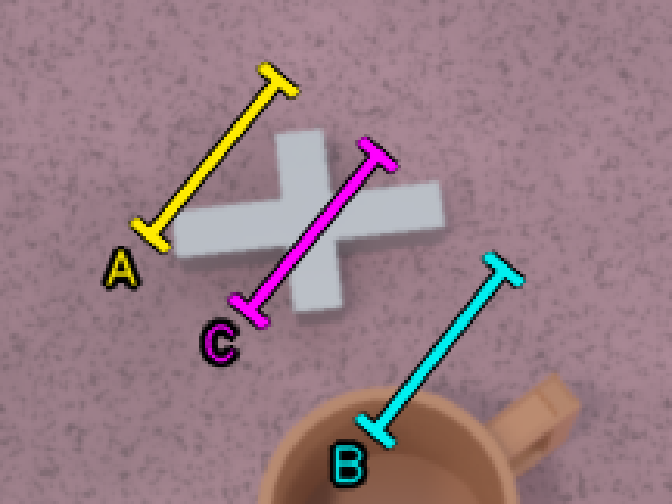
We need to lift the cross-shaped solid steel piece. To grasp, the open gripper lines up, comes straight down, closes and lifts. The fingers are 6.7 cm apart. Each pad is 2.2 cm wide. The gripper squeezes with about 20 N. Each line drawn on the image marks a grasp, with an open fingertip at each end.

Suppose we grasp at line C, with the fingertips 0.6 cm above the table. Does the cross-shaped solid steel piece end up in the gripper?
Yes
